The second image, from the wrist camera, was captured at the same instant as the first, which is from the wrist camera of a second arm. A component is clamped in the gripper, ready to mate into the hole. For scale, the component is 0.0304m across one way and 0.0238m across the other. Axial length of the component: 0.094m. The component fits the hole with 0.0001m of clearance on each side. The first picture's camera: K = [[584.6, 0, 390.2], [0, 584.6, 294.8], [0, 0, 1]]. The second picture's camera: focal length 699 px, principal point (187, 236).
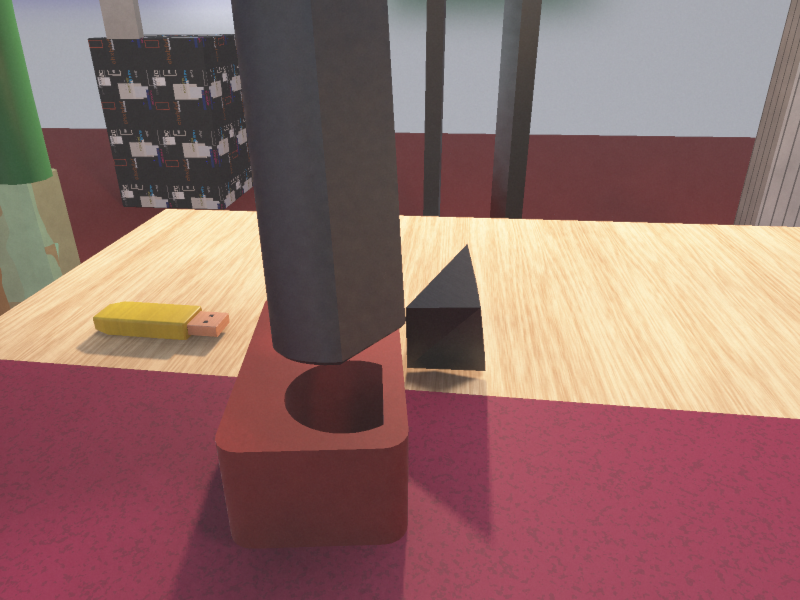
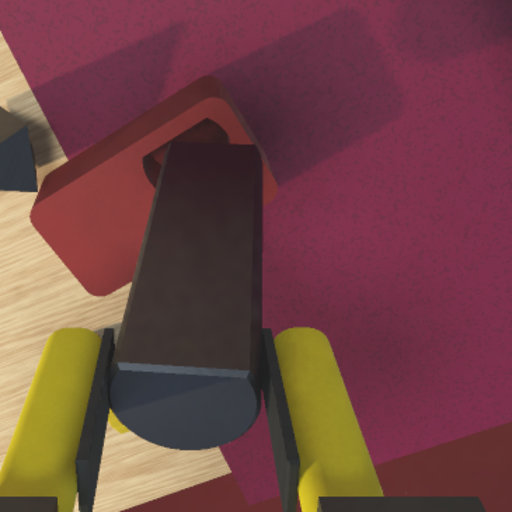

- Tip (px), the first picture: (343, 340)
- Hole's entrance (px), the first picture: (347, 393)
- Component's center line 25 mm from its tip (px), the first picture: (333, 226)
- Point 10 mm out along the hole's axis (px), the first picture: (345, 358)
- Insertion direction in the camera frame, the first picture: [0.01, 0.90, 0.43]
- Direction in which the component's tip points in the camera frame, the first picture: [0.06, 0.96, 0.27]
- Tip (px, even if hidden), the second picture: (212, 167)
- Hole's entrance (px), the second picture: (188, 158)
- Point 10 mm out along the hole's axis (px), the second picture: (189, 169)
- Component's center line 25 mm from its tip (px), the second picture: (207, 211)
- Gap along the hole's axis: 20 mm
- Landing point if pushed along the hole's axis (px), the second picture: (208, 145)
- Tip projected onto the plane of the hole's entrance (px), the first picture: (347, 413)
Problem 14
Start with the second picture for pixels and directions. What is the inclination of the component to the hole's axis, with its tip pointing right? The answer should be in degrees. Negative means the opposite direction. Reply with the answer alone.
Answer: 8
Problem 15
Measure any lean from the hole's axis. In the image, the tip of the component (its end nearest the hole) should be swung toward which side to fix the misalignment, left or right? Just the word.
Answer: left
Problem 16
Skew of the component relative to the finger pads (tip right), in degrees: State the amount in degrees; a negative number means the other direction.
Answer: 5
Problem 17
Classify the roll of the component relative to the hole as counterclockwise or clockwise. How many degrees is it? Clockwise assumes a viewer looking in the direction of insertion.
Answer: 32° clockwise
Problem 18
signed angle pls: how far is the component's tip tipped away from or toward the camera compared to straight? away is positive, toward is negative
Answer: -7°
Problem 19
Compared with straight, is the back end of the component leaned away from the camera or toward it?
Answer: Away from the camera
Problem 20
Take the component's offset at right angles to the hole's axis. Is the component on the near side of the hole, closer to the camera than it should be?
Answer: Yes
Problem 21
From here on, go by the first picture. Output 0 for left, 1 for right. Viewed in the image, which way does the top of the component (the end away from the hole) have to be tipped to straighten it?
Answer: 1
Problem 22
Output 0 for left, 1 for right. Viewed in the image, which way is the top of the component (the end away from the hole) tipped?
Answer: 0
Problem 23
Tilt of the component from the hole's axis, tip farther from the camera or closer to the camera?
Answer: Closer
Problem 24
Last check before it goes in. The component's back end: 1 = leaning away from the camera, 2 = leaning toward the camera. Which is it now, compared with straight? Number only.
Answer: 1
